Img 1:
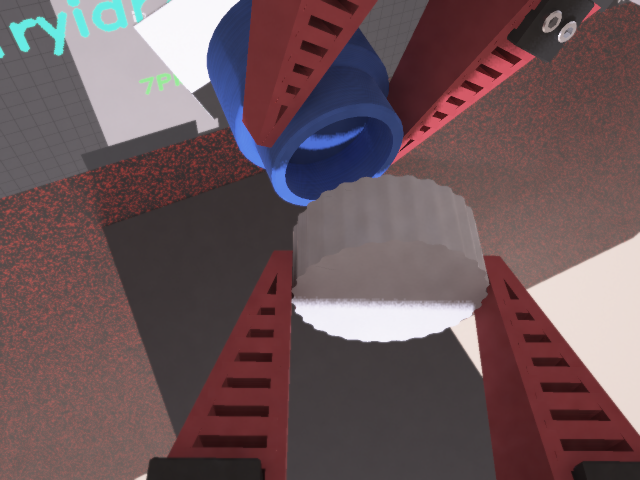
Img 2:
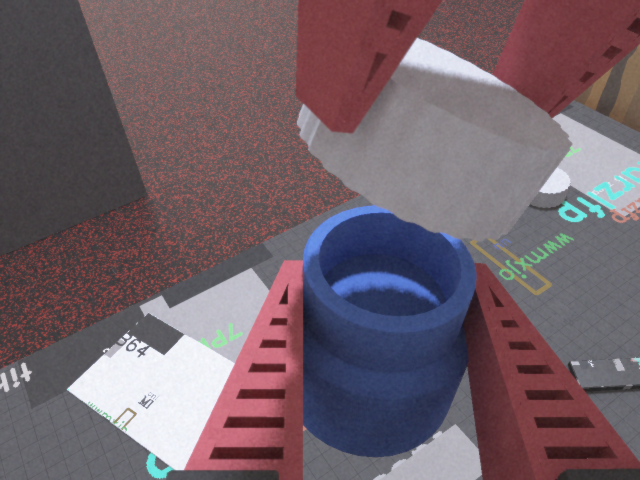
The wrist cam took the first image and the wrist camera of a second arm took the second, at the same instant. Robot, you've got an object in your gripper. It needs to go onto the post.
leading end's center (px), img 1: x=382, y=237
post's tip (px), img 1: x=340, y=161
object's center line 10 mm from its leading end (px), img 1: x=386, y=271
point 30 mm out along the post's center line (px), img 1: x=389, y=252
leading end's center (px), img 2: x=406, y=164
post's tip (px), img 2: x=389, y=259
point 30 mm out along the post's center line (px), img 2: x=412, y=143
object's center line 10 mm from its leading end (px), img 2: x=433, y=116
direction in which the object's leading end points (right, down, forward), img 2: [-0.39, 0.76, 0.53]
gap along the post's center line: 26 mm
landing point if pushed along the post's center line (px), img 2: x=388, y=260
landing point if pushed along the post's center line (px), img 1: x=341, y=161

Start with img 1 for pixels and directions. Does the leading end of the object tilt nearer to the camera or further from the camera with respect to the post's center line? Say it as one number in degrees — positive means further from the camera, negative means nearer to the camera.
13

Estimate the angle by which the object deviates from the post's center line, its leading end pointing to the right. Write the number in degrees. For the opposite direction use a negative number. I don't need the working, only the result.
18

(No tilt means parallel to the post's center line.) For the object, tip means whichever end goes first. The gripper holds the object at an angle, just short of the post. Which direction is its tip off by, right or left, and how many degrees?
Right, 18 degrees

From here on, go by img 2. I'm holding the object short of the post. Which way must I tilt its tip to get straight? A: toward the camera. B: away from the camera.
B

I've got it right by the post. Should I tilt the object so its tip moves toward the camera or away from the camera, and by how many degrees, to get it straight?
Tip away from the camera, 14°

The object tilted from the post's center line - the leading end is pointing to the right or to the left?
left

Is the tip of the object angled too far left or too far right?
Too far left
